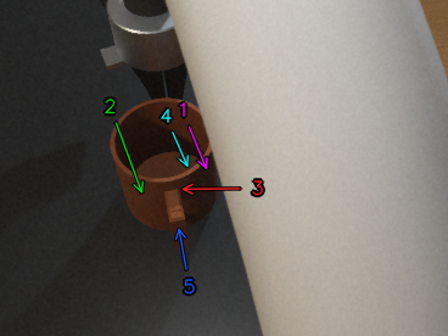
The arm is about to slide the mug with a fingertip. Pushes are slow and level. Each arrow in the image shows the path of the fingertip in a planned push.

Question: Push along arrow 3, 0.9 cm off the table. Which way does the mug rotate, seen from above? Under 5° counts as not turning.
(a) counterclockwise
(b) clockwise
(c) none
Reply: c
